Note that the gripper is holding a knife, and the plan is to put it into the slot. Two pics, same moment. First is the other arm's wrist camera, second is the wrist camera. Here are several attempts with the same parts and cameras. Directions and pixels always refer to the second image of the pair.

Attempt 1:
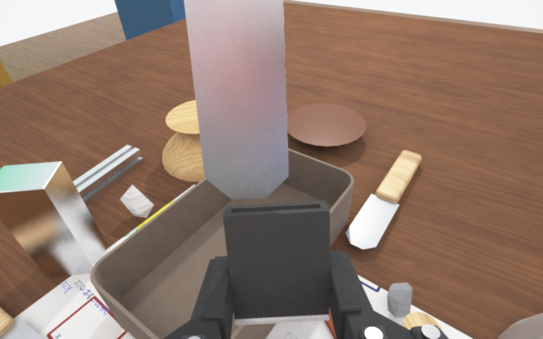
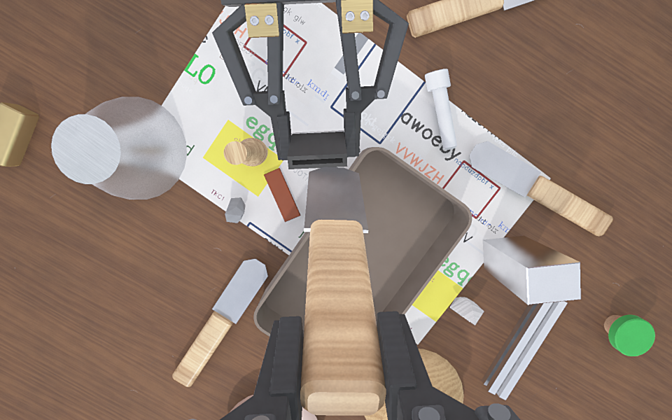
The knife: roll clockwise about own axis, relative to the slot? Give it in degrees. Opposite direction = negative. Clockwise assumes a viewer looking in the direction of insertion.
+5
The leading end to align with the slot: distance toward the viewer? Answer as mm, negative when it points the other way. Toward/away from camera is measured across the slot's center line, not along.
+3.0
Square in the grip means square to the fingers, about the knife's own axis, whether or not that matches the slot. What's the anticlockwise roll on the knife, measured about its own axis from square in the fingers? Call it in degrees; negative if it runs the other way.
-5
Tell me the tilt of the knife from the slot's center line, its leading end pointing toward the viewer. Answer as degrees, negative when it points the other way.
+1
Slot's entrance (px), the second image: (317, 161)
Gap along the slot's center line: 2.5 mm

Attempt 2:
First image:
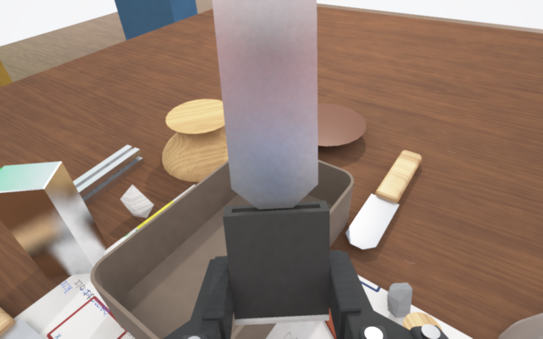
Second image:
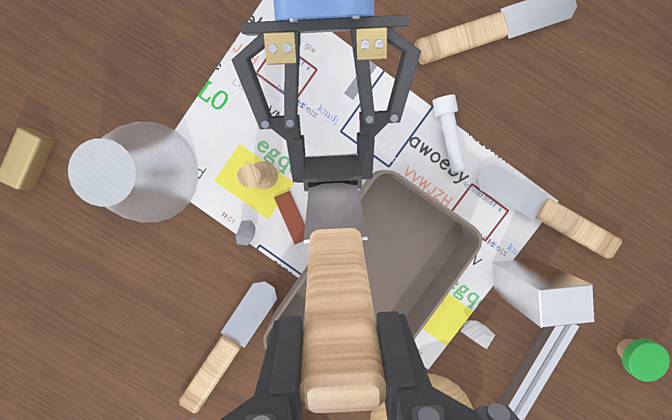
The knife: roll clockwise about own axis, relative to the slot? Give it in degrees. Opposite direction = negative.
0
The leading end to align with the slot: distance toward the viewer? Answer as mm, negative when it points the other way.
0.0
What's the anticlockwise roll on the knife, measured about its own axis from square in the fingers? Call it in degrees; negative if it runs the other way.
0
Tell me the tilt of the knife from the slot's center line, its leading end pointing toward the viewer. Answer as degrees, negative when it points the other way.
0
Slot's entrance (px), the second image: (332, 183)
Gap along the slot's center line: 0.2 mm

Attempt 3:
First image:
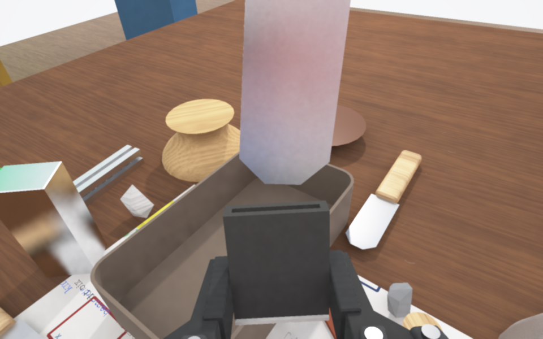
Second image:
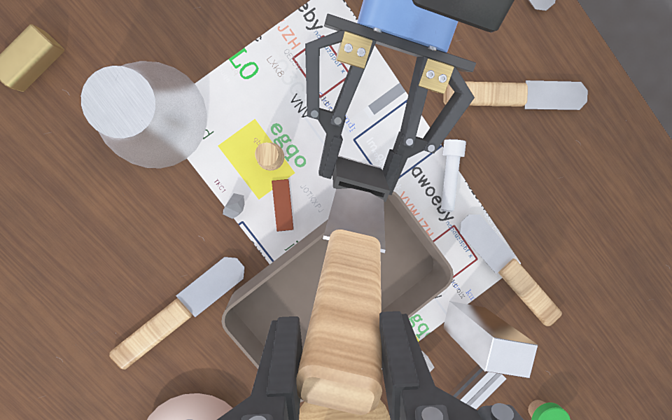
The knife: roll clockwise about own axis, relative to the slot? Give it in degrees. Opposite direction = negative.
-5
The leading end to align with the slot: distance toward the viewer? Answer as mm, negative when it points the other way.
-3.1
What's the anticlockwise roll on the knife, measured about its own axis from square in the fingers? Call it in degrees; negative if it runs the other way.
-14
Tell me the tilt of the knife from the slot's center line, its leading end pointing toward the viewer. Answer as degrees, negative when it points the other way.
-3
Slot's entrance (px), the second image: (361, 189)
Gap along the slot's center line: 9.5 mm

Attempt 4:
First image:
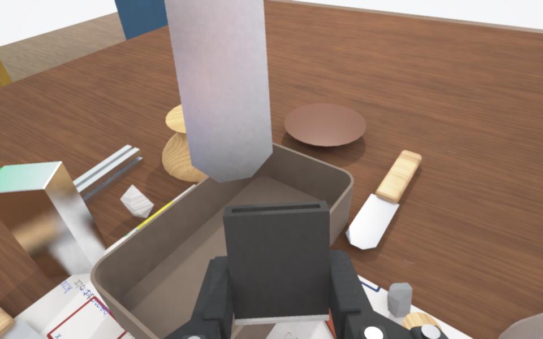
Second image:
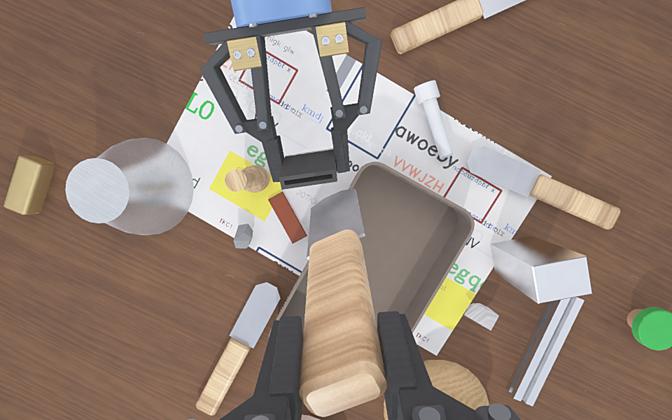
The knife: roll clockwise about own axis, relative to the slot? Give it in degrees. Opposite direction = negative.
-16
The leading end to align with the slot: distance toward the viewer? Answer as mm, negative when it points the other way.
+6.4
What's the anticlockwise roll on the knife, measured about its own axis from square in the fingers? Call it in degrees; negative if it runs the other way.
+22
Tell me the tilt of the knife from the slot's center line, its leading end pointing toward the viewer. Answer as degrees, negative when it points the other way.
-3
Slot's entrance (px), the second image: (308, 179)
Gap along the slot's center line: 7.5 mm
